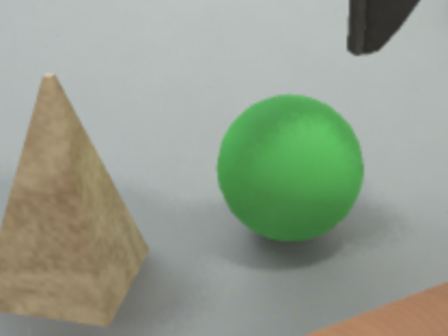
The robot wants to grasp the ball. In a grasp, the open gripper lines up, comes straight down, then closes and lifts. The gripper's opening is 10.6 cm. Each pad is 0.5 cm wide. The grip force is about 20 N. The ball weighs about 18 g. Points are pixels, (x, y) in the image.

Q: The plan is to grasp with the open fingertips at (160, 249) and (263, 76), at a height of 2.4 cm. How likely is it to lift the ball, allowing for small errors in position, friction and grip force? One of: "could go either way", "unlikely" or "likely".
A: unlikely
